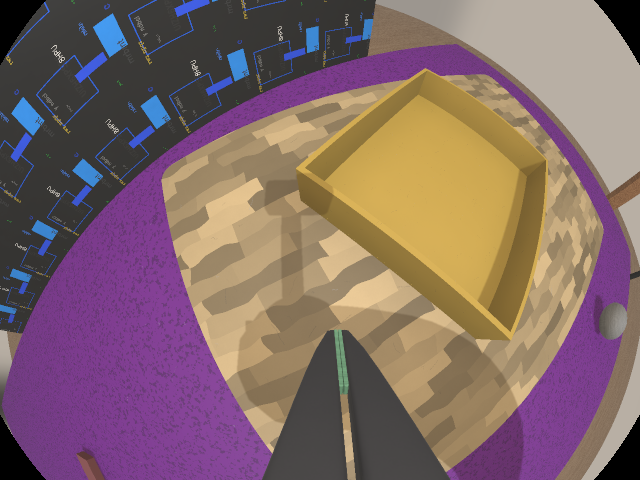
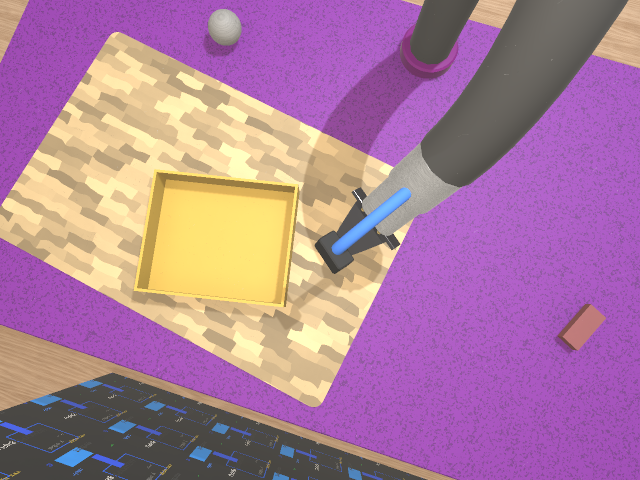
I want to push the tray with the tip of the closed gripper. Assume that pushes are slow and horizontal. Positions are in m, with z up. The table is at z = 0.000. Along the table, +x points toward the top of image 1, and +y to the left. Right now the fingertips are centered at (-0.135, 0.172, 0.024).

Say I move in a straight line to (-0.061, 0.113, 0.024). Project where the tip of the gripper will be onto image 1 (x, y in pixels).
(420, 214)

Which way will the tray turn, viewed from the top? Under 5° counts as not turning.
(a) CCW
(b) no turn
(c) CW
b
